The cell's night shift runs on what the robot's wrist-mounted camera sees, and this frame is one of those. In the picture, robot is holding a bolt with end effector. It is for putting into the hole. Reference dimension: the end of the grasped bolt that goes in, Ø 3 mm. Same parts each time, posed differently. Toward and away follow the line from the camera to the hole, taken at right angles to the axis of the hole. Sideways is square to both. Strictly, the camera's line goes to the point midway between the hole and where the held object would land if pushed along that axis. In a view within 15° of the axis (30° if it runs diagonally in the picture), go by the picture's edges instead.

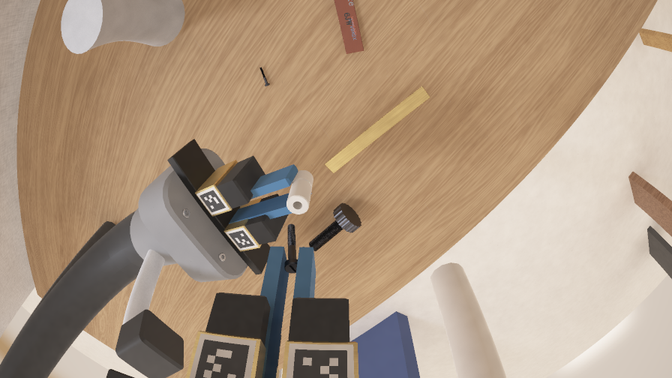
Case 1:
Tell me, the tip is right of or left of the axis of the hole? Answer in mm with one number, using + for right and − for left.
-0.7
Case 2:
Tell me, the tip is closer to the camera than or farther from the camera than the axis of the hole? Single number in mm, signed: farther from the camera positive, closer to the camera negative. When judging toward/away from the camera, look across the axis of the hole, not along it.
-2.4
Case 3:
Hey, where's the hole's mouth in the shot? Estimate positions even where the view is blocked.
(297,205)
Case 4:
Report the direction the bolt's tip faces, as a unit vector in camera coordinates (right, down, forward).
[-0.15, -0.54, 0.83]
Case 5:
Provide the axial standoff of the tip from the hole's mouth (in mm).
18.9

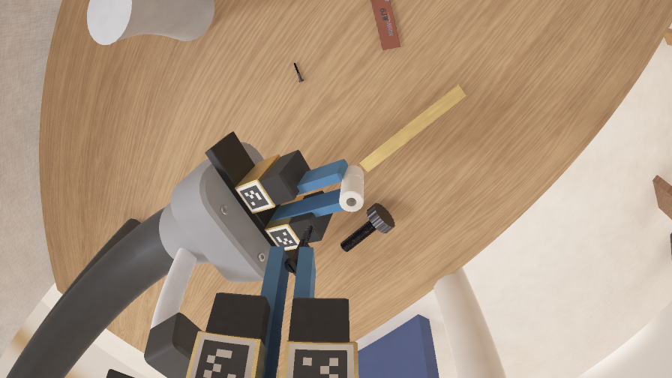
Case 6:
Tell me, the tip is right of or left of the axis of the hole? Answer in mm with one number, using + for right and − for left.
-14.5
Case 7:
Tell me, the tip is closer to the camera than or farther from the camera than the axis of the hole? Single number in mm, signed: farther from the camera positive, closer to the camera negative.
5.8
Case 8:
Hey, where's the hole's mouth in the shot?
(351,202)
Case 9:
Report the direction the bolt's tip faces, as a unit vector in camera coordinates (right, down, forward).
[0.22, -0.51, 0.83]
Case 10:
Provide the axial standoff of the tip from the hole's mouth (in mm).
14.3

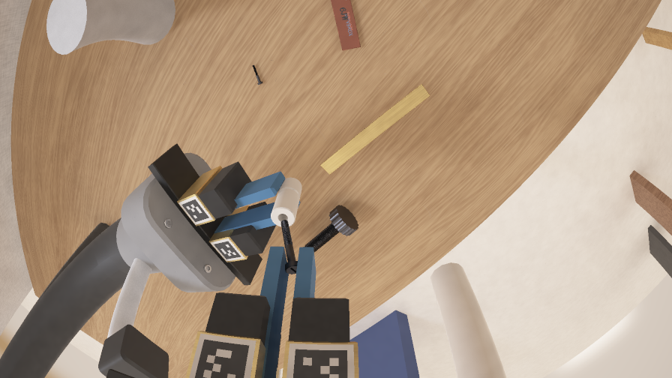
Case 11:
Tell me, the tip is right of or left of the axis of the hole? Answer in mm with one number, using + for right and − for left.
1.0
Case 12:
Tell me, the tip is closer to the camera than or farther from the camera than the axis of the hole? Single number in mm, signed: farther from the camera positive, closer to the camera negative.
-3.7
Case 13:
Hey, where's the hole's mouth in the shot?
(282,218)
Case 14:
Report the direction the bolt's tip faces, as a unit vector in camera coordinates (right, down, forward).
[-0.26, -0.66, 0.70]
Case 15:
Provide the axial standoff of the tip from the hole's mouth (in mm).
7.0

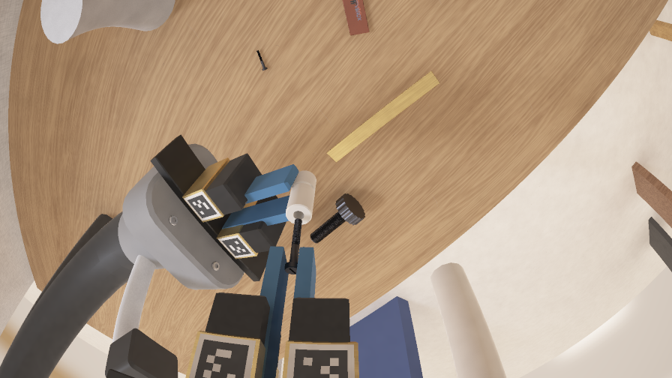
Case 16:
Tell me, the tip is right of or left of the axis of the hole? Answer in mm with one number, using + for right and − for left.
0.3
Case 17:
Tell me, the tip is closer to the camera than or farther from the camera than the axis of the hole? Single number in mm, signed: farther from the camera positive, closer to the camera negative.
1.2
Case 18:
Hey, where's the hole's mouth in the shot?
(298,215)
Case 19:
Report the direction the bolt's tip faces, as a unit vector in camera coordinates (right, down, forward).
[0.00, -0.70, 0.71]
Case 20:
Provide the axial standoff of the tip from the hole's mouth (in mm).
1.7

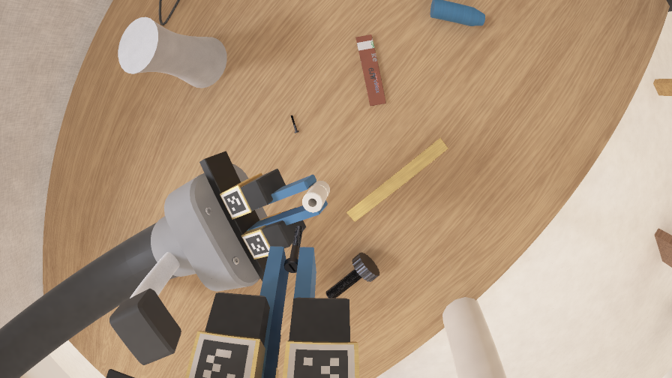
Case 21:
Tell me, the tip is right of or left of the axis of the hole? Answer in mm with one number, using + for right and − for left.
0.4
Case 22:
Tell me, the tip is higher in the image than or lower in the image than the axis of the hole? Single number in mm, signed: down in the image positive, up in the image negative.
1.5
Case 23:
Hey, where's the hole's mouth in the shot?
(312,202)
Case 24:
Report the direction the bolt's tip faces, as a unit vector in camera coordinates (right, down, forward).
[0.00, -0.49, 0.87]
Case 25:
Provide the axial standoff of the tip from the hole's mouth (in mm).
29.2

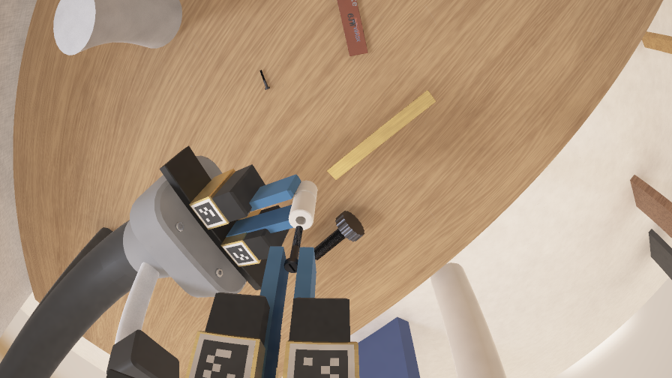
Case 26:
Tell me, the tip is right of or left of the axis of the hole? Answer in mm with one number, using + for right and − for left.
0.0
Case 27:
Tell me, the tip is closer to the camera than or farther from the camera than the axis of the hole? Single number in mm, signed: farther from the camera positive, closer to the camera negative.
0.0
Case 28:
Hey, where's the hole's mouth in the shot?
(300,220)
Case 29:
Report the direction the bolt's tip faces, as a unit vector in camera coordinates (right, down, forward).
[0.00, -0.49, 0.87]
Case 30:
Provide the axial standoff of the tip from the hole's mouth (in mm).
5.4

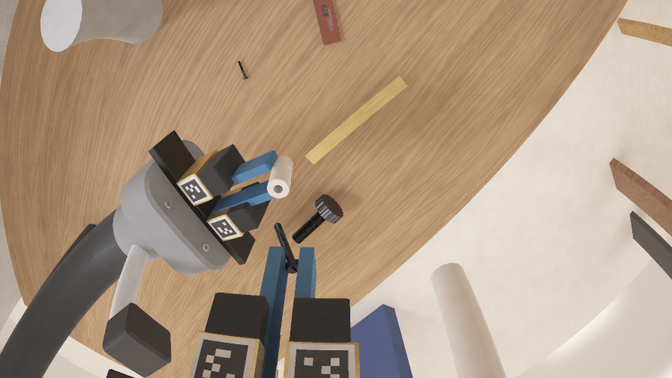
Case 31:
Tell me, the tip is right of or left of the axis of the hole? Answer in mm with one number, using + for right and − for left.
2.4
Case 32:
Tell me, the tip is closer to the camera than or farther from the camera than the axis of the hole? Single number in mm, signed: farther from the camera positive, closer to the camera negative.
1.5
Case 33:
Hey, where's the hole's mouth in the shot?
(278,189)
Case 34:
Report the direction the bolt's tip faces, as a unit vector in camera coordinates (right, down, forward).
[-0.40, -0.58, 0.71]
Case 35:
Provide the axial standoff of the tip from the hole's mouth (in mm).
23.9

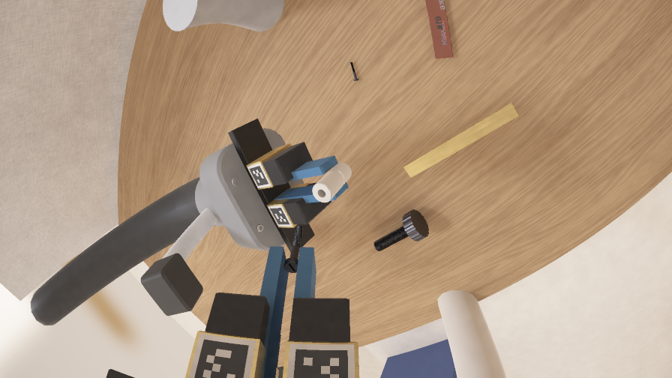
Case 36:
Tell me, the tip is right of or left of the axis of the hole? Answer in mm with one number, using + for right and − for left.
3.1
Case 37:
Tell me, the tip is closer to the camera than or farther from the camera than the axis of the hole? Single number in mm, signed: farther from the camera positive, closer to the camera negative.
-2.6
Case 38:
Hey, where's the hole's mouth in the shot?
(321,193)
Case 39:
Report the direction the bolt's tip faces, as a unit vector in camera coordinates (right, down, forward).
[0.00, -0.49, 0.87]
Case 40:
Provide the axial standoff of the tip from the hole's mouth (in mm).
27.8
